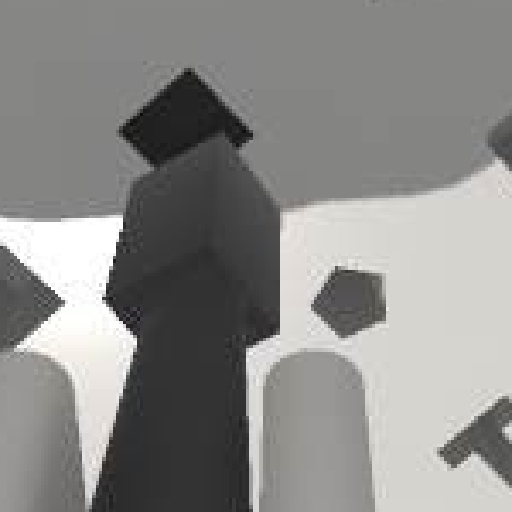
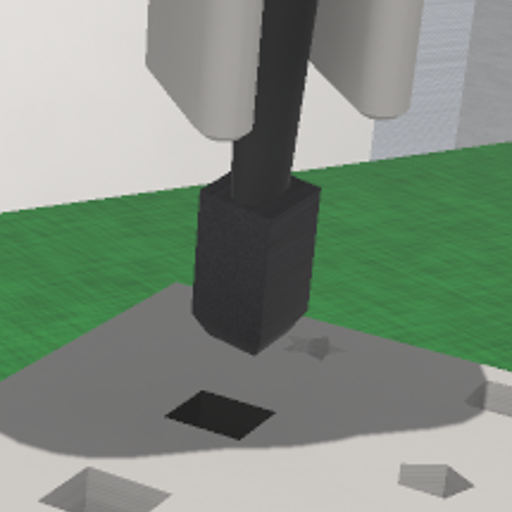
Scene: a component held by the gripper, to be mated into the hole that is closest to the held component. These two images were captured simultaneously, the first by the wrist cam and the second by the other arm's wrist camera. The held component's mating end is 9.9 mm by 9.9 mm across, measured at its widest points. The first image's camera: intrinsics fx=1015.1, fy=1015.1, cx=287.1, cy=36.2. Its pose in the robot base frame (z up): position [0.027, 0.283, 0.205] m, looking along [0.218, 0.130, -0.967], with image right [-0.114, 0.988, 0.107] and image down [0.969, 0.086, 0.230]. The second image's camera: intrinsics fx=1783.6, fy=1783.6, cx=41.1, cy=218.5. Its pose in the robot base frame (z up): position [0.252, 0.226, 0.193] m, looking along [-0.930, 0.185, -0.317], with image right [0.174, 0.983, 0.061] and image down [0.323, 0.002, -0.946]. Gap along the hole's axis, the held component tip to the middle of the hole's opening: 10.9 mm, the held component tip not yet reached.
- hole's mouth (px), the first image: (186, 133)
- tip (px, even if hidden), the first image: (209, 177)
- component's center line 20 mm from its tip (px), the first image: (191, 316)
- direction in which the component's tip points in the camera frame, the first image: [0.00, -0.41, 0.91]
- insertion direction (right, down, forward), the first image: [-0.11, -0.23, 0.97]
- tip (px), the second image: (247, 333)
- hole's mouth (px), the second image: (220, 414)
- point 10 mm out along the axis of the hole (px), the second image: (228, 338)
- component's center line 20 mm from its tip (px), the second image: (260, 188)
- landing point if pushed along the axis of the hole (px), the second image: (239, 416)
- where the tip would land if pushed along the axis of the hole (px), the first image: (206, 140)
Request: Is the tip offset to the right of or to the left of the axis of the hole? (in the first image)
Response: right
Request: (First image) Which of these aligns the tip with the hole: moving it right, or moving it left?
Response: left
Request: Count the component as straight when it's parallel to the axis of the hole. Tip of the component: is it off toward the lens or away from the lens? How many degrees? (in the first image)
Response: Toward the lens, 11°
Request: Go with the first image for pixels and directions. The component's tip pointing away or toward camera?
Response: toward
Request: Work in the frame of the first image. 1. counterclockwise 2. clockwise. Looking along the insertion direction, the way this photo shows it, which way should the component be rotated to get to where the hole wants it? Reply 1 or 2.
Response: 1
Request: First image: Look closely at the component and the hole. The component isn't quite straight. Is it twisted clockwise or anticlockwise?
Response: clockwise
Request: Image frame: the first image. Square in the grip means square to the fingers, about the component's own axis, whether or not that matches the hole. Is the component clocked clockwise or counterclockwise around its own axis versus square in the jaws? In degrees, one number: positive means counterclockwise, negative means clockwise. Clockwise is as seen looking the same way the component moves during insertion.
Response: 32
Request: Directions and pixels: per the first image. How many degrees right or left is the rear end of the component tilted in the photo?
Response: 6° left.
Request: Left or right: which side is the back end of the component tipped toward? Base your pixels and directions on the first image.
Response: Left
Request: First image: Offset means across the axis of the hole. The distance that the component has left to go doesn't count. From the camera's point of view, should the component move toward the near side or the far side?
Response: Toward the near side.
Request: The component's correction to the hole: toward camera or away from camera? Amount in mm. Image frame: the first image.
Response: Toward camera, 0.9 mm.
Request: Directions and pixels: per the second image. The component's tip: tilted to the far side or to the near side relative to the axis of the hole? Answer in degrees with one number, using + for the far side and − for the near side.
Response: 13
